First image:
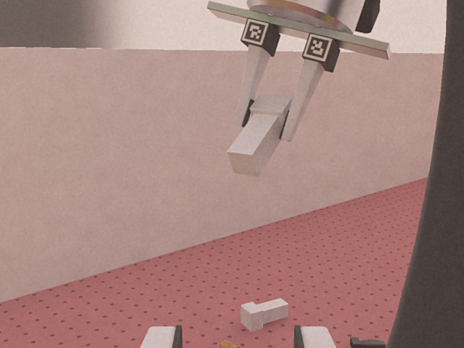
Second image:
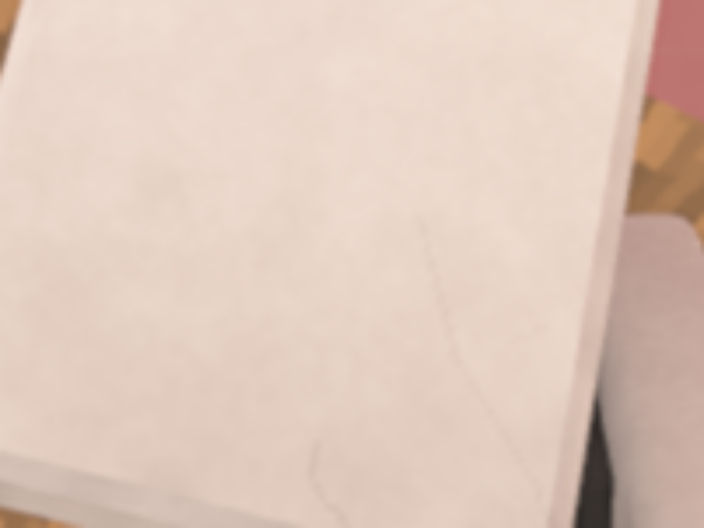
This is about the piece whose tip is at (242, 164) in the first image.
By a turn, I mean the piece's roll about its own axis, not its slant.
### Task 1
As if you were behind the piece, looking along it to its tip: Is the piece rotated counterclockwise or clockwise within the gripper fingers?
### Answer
clockwise
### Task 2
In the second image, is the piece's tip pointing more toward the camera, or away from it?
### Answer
away
